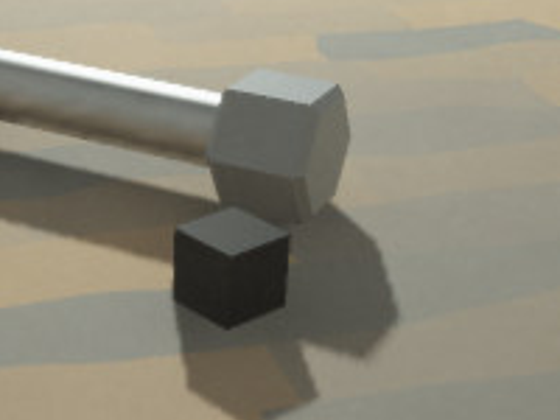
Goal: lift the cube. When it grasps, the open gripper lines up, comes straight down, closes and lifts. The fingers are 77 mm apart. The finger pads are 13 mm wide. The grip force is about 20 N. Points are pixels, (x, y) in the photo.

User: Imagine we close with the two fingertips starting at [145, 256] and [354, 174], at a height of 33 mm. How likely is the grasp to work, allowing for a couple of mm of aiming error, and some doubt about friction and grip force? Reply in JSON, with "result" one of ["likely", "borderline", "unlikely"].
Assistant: {"result": "unlikely"}
